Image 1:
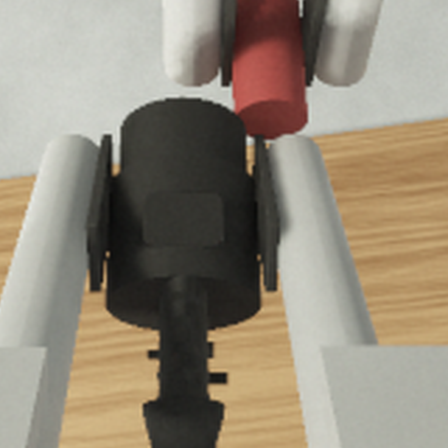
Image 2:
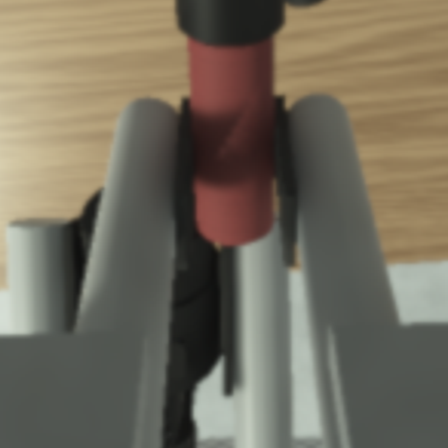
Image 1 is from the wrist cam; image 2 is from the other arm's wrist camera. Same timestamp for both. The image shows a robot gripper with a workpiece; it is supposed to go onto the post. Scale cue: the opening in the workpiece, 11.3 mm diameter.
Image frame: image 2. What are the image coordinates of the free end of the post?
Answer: (235, 220)
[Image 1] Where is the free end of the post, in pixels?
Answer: (271, 120)
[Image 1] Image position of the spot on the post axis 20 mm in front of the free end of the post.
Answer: (278, 251)
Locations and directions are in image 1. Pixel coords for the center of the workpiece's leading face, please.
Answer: (183, 131)
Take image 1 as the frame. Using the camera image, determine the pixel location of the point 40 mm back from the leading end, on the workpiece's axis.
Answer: (183, 413)
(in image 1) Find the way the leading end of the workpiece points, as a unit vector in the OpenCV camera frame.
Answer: [-0.01, -0.87, 0.49]
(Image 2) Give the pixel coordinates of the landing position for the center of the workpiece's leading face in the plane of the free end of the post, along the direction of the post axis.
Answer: (145, 210)
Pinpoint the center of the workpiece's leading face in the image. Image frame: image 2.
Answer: (145, 211)
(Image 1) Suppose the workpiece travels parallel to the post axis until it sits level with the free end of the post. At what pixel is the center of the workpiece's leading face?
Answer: (183, 130)
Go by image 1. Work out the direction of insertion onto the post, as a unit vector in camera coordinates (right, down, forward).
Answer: [0.00, -0.87, 0.49]
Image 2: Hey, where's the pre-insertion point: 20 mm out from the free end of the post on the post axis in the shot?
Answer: (238, 325)
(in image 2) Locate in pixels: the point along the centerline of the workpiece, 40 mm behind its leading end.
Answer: (163, 405)
